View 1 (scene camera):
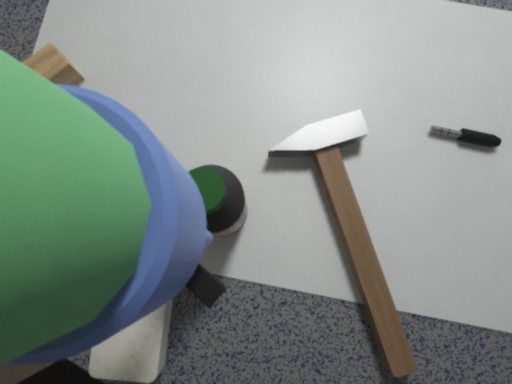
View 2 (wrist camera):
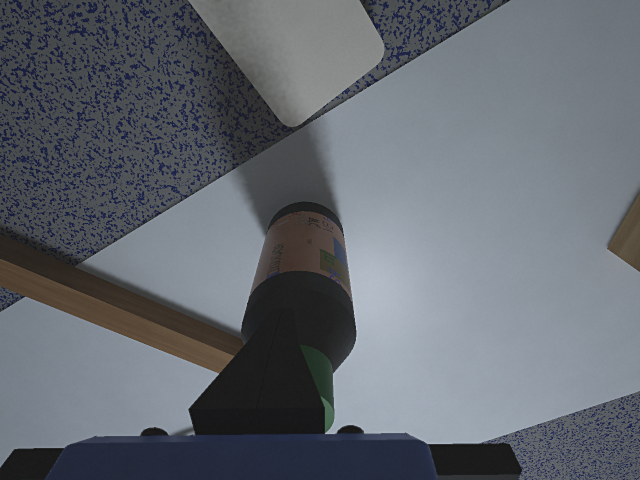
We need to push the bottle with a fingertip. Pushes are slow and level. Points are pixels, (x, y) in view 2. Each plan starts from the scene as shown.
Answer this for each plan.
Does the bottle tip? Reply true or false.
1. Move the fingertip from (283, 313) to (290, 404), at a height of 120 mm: true
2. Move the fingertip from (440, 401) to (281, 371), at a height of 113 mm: true
